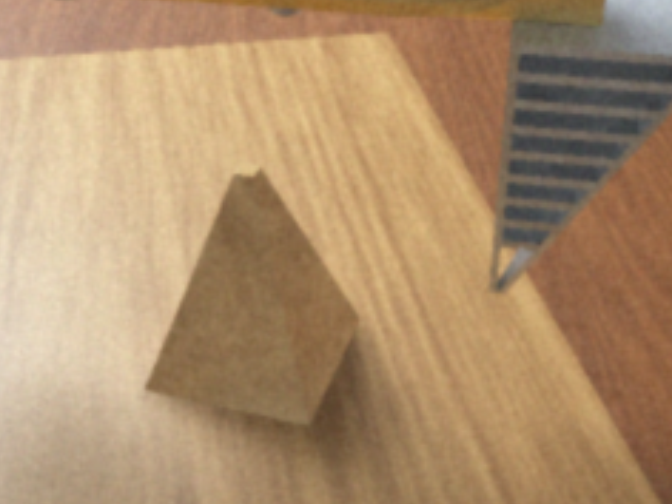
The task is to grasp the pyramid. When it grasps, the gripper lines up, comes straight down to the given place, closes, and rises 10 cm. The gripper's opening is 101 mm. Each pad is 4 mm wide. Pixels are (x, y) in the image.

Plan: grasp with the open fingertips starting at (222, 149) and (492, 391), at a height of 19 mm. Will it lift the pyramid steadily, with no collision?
No.
